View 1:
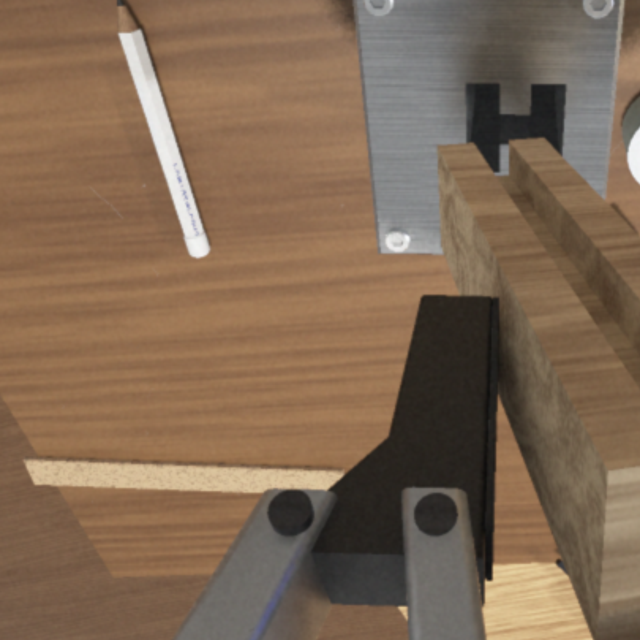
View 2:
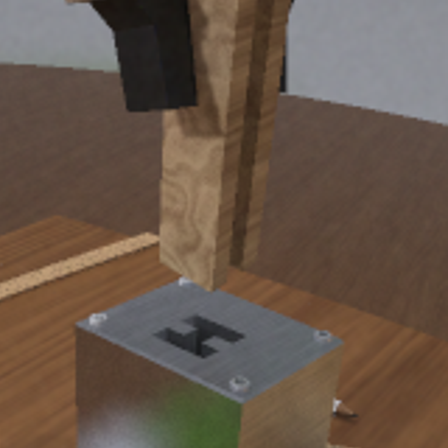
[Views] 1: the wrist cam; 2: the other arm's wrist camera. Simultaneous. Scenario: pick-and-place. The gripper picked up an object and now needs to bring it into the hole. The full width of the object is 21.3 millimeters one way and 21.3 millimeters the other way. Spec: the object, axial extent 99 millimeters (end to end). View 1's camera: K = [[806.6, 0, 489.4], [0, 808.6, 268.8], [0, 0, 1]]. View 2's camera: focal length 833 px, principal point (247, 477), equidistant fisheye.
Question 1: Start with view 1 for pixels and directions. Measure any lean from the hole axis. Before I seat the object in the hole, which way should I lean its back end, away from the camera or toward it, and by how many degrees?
Away from the camera, by 11 degrees.
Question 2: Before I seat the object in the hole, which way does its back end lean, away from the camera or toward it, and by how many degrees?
Toward the camera, by 11 degrees.
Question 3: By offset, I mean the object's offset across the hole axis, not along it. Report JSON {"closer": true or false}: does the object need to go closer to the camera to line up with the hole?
{"closer": true}
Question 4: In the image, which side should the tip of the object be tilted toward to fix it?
Right
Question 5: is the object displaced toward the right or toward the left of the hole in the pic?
toward the left
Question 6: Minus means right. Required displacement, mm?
-4.5 mm
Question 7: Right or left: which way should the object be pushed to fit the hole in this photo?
It should be pushed to the right.
